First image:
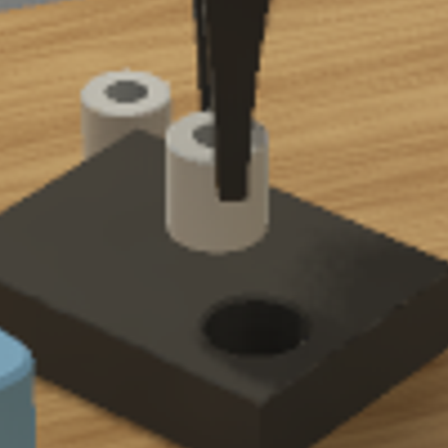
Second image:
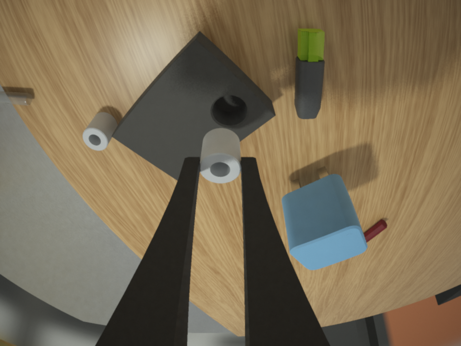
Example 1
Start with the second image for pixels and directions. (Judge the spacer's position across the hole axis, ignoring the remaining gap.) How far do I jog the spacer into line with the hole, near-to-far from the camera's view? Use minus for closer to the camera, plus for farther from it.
-6.3 mm
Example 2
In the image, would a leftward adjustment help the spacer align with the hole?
No
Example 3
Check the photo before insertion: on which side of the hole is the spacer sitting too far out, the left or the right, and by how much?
The left, 3.7 mm
